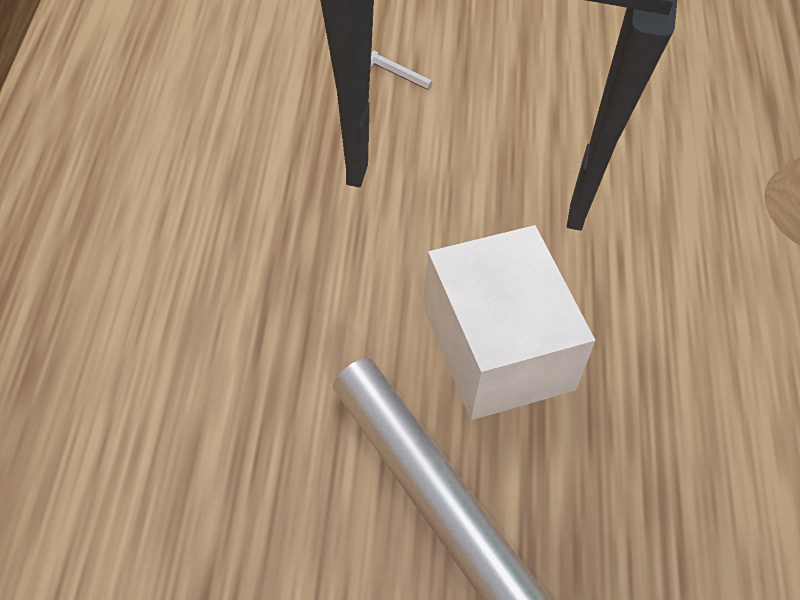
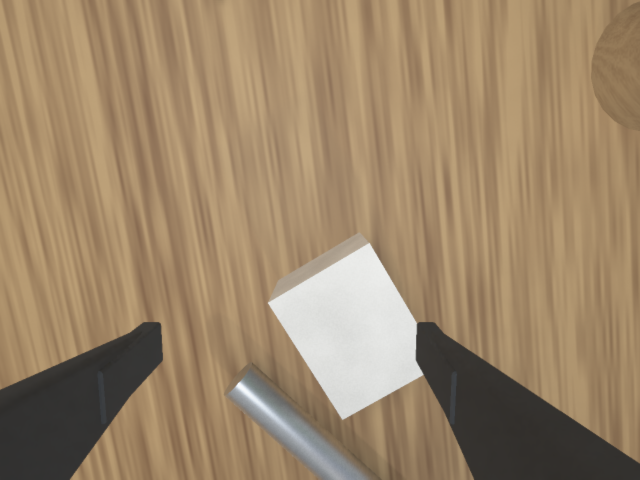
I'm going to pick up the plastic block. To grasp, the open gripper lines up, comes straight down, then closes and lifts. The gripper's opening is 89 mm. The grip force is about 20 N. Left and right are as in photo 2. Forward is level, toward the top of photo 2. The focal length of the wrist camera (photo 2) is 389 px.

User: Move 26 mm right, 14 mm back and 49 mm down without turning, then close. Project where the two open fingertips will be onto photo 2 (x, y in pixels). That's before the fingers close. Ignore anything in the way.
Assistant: (258, 329) and (443, 329)

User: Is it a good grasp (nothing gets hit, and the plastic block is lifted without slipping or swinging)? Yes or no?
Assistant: Yes

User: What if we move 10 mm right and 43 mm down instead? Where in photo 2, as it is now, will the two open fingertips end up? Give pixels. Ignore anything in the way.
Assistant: (221, 305) and (414, 305)

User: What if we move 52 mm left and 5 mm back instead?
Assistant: (15, 355) and (267, 355)

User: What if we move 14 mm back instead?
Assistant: (164, 378) and (414, 378)

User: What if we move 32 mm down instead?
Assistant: (192, 313) and (397, 313)
